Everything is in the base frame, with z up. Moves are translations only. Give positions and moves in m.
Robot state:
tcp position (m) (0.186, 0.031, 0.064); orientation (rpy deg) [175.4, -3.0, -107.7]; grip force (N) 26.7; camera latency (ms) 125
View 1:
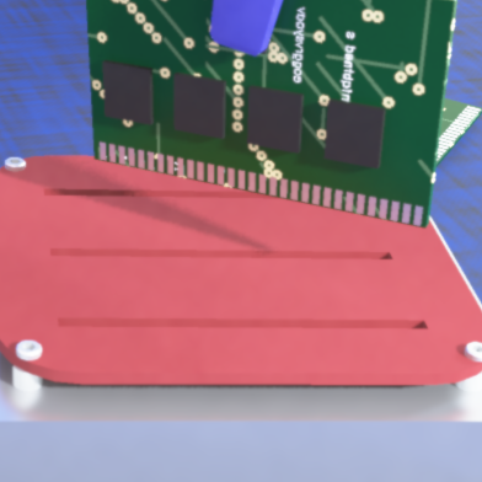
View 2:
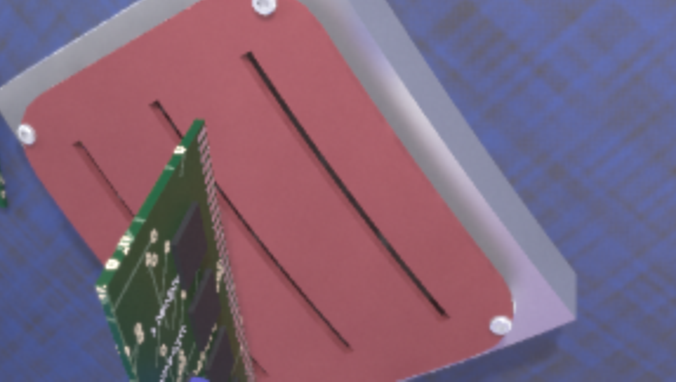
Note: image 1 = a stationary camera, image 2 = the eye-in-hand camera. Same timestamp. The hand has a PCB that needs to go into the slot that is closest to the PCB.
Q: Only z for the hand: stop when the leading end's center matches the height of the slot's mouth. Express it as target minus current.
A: (0.000, 0.000, -0.015)
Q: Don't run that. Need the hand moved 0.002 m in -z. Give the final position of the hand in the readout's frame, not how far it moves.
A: (0.186, 0.031, 0.062)
